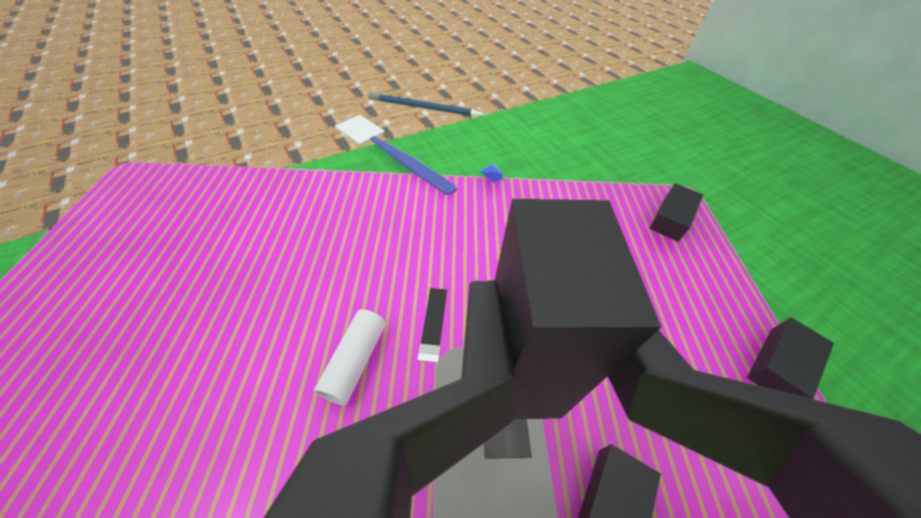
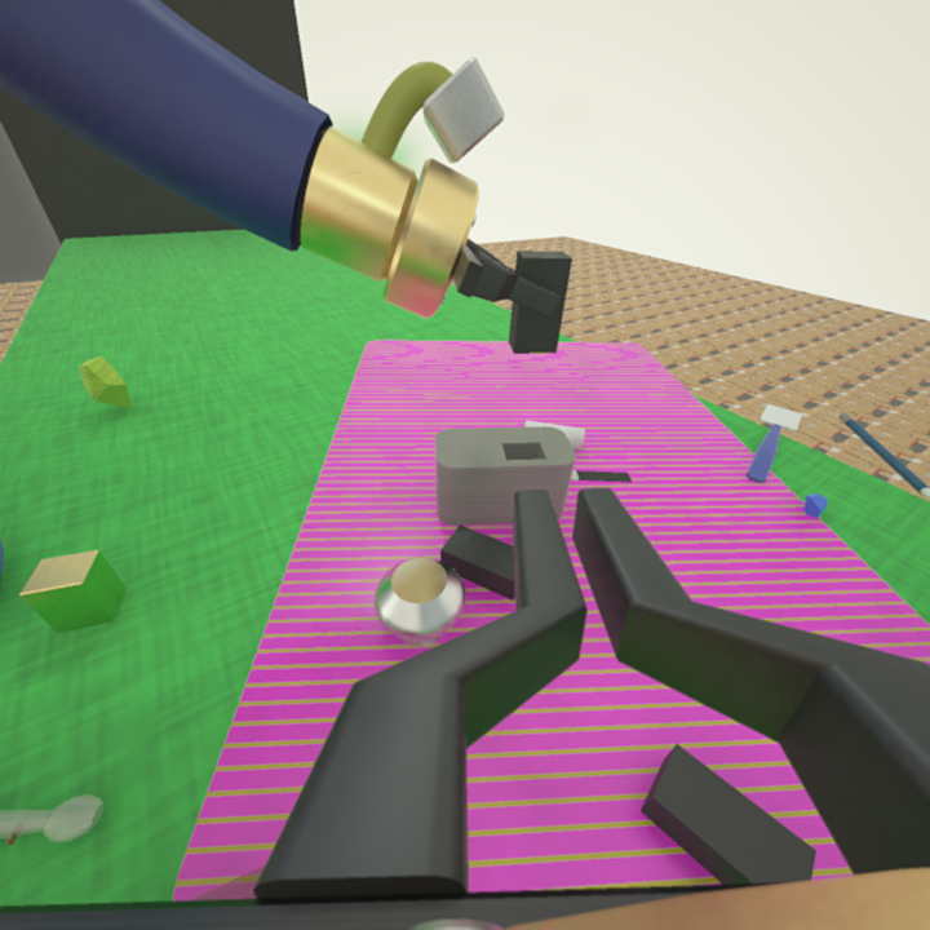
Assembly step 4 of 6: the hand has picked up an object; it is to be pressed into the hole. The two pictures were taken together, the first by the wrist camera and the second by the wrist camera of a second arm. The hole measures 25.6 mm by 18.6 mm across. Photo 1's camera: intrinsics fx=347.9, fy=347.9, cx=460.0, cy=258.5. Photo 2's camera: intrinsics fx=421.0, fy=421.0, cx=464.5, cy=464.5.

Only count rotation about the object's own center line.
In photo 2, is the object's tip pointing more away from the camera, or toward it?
away
